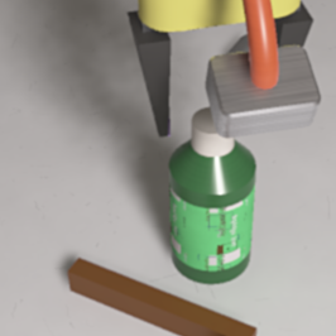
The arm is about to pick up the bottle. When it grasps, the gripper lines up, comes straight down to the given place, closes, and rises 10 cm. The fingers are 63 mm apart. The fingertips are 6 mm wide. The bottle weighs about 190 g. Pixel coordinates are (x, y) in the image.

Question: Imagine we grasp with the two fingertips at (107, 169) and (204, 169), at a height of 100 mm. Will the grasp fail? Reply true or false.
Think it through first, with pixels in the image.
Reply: Way in: a finger hits the bottle at (212, 134).
Answer: true
